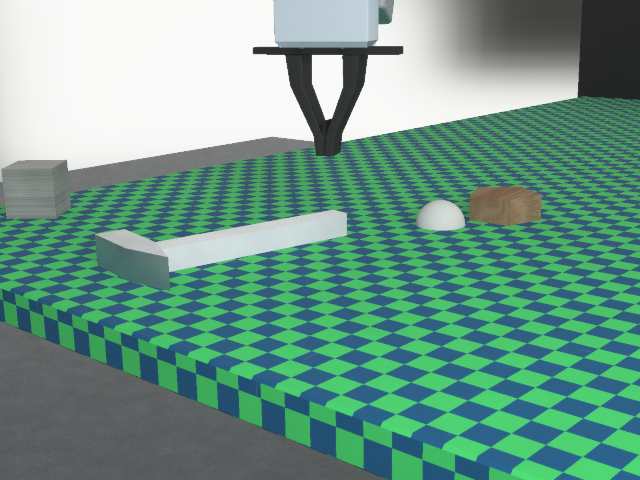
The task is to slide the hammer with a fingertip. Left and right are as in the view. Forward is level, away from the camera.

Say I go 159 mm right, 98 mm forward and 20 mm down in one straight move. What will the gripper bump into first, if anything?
Nothing
